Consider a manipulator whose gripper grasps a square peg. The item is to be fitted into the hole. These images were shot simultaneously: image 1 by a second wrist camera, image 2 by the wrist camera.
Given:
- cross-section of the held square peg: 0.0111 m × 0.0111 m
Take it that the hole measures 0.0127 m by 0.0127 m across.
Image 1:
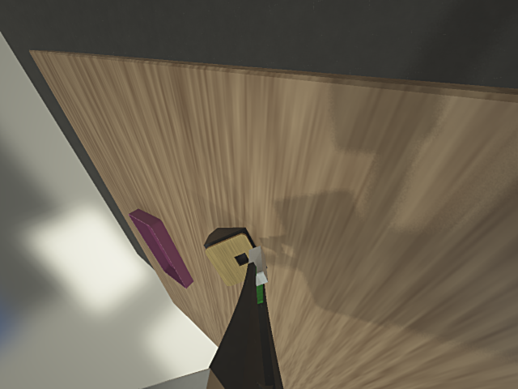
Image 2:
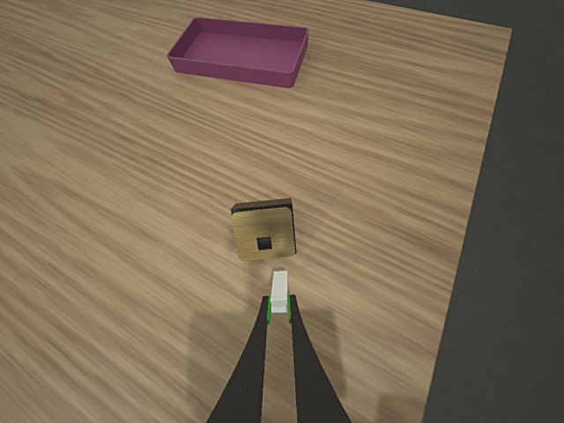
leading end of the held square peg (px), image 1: (257, 252)
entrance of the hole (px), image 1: (242, 259)
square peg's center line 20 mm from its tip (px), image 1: (257, 267)
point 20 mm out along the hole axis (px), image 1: (240, 273)
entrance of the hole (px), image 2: (264, 243)
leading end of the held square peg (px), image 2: (280, 276)
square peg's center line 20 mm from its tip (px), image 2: (279, 293)
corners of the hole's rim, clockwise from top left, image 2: (256, 237), (270, 236), (272, 249), (258, 250)
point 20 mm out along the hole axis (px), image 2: (262, 254)
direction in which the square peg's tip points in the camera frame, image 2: [0.03, -0.32, 0.95]
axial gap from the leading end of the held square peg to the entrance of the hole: 18.1 mm
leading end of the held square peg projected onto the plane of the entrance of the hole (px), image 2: (280, 265)
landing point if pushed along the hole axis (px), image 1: (257, 241)

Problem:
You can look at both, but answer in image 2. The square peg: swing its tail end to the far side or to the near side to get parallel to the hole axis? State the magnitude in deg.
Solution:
2° to the near side

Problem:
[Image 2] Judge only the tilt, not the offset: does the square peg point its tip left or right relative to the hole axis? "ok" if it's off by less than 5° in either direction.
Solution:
ok

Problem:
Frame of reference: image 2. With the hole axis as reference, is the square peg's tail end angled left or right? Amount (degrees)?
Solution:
2° left

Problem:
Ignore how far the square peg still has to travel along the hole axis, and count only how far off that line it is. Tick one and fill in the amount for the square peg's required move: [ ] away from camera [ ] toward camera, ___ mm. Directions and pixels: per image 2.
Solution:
Toward camera, 20.4 mm

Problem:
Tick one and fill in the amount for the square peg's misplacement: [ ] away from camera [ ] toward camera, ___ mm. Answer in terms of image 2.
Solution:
Away from camera, 20.4 mm

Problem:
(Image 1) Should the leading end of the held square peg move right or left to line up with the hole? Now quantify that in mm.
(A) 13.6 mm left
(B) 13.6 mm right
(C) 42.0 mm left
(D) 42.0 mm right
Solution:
A

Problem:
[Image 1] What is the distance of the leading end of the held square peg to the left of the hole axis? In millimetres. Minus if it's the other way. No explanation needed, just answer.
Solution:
-13.6
